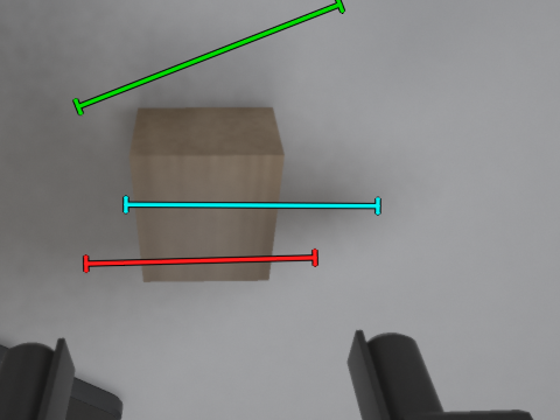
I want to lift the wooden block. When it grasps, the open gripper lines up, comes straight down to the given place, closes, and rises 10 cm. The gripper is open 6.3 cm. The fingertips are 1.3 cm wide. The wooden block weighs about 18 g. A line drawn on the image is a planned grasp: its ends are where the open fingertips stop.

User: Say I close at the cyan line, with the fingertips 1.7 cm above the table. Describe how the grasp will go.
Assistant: It's held firmly, and lifts cleanly.
